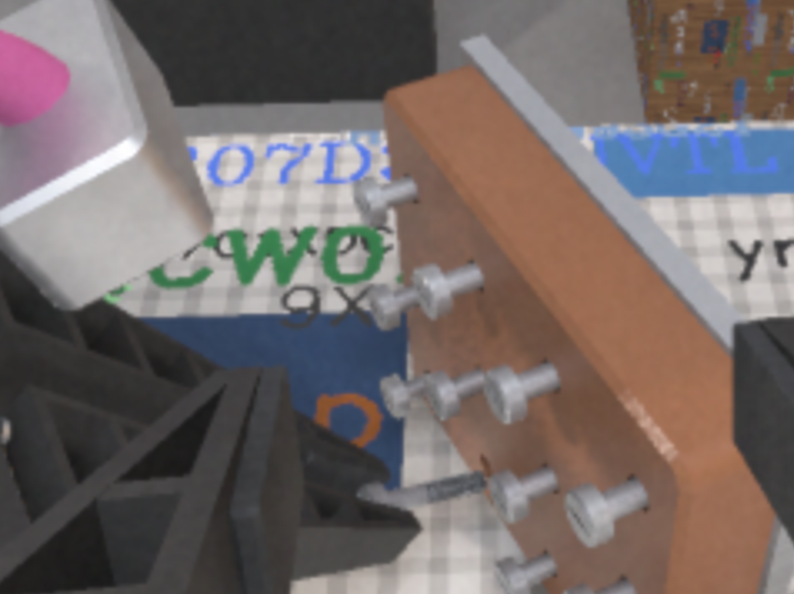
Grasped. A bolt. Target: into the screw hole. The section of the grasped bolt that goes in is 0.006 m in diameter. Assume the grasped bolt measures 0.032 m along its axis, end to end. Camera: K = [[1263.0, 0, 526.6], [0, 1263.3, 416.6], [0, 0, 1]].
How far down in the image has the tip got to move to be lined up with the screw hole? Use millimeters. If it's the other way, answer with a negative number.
-2.5

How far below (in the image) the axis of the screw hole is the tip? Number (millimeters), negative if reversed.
2.5

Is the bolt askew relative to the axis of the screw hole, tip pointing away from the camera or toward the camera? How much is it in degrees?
Hard to tell from this view: probably between 5° toward and 24° away. I'd look again from closer, or from another side.

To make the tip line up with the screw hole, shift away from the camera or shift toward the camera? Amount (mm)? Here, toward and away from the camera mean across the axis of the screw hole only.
Hard to tell from this view: somewhere between 4.0 mm toward and 10.0 mm away. I'd look again from closer, or from another side.

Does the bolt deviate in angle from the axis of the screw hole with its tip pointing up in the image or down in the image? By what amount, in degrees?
Down, 9°

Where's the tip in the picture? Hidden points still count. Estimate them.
(481, 480)

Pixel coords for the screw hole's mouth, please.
(486, 467)

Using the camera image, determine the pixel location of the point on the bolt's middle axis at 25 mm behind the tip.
(393, 501)

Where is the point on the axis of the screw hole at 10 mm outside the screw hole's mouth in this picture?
(451, 482)

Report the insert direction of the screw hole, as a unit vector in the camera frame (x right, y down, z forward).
[0.88, -0.36, 0.30]

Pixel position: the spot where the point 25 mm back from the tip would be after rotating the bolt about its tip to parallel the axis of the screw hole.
(392, 518)

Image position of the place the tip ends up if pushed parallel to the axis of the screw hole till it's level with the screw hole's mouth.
(489, 477)
